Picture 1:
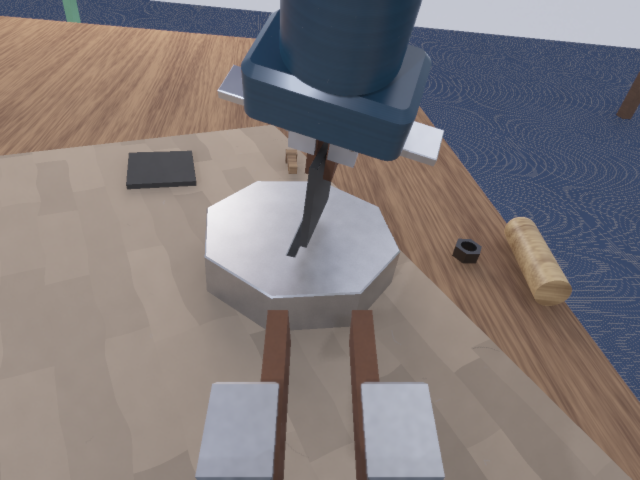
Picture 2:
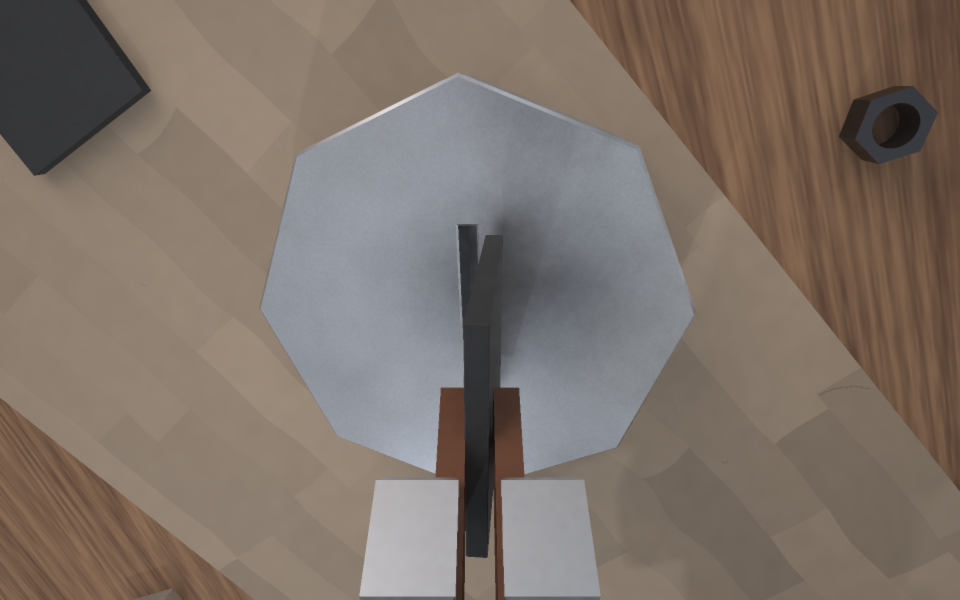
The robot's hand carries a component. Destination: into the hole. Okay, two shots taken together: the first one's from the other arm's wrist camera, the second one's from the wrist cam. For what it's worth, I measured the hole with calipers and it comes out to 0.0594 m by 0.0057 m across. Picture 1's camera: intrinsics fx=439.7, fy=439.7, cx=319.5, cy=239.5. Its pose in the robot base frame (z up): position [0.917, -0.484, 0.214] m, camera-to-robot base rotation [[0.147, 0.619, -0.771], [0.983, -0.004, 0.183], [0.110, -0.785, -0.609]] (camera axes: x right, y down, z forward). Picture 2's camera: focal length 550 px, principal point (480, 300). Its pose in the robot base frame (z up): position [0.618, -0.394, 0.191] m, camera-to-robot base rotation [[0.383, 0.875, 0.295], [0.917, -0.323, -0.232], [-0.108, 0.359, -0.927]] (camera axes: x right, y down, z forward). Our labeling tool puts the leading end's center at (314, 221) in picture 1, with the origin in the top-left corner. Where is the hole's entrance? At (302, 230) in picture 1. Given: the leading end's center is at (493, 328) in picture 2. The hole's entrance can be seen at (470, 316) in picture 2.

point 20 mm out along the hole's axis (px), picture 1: (304, 206)
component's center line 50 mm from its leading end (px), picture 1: (324, 157)
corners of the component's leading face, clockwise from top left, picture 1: (322, 197), (328, 199), (306, 248), (299, 246)
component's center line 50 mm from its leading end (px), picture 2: (479, 429)
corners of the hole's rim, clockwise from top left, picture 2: (457, 225), (476, 225), (482, 397), (465, 397)
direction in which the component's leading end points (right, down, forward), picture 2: [0.08, -0.39, 0.92]
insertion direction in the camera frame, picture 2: [0.11, -0.36, 0.93]
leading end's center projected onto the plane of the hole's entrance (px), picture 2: (495, 316)
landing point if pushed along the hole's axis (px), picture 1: (313, 232)

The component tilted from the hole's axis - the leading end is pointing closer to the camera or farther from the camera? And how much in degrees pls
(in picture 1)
farther, 2°

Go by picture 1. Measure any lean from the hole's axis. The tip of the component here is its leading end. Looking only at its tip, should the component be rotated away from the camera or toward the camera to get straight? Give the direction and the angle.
Toward the camera, 2°

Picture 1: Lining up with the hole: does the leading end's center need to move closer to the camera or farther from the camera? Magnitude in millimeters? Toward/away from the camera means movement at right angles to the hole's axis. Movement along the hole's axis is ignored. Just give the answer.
farther, 1.0 mm

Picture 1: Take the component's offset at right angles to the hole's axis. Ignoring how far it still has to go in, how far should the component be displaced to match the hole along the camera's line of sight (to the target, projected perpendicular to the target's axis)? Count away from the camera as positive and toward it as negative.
+1.0 mm

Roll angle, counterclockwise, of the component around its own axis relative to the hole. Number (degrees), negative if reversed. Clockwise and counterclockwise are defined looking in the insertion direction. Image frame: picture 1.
-2

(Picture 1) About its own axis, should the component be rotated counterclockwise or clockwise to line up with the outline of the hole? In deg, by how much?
counterclockwise, 2°

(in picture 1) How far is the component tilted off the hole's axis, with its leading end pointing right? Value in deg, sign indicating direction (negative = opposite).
-1
